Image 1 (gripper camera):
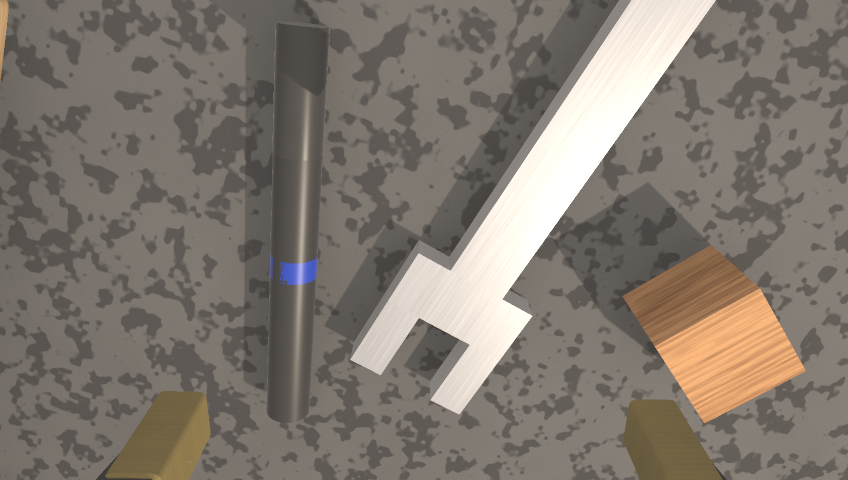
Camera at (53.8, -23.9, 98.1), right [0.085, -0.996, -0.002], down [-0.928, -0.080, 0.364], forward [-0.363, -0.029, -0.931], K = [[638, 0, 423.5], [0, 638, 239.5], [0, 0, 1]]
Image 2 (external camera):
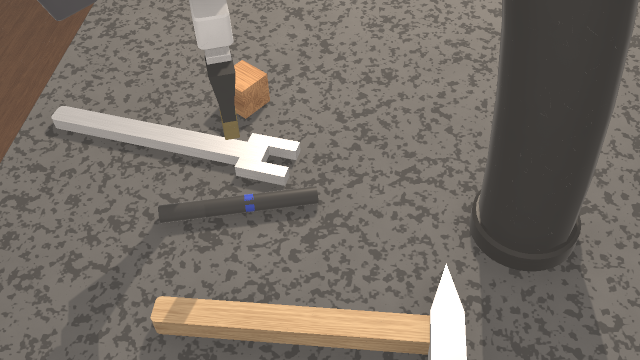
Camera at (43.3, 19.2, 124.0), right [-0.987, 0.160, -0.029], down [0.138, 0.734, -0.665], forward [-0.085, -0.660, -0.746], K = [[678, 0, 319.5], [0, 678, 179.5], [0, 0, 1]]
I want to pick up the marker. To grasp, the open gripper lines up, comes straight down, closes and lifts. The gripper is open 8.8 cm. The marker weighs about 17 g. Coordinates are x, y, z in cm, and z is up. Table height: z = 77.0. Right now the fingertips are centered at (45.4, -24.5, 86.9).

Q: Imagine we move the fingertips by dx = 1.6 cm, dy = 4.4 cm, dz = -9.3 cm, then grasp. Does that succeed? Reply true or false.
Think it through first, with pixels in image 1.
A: Open fingertips: (161, 193) and (424, 197)
Their height above the table: 0.6 cm
Way in: clear.
The fingers overlap it by 1.0 cm from their tips.
Width at the pads: 1.6 cm
Once gripped, the pads press on it head-on.
Weight: about 17 g
Center of mass: (294, 238), 1.5 cm horizontally from the middle of where it's gripped
The pads can hold that.
Answer: true
